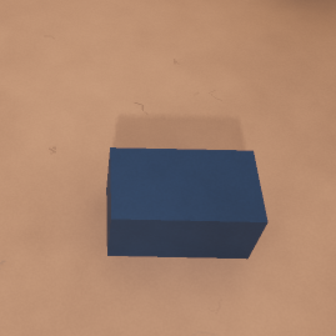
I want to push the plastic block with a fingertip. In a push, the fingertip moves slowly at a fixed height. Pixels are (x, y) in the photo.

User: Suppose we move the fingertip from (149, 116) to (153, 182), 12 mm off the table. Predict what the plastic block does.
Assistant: It slides, and turns counterclockwise by about 35° (seen from above).

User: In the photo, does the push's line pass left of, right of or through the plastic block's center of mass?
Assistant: Left of it

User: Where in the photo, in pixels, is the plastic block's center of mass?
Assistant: (179, 203)

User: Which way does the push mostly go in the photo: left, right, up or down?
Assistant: down
